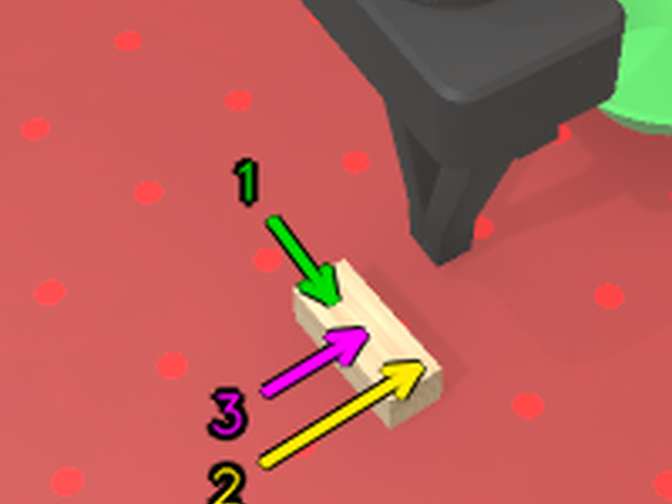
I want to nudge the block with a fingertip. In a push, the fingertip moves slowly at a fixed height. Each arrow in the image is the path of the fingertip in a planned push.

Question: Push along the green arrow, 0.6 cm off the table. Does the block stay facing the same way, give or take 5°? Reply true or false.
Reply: true
